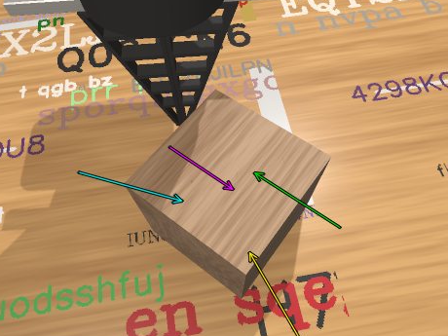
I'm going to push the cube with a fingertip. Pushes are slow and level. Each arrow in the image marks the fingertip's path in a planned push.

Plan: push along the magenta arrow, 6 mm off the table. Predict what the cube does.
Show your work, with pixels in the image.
The push goes from (169, 147) to (232, 189).
In the image, it goes mostly right.
The center of mass is at (229, 199). Projected to the push's height, it's at (229, 218).
The push's line passes above the center of mass.
Pushing right, above the center of mass, turns it clockwise.
Answer: It slides, and turns clockwise by about 40° (seen from above).
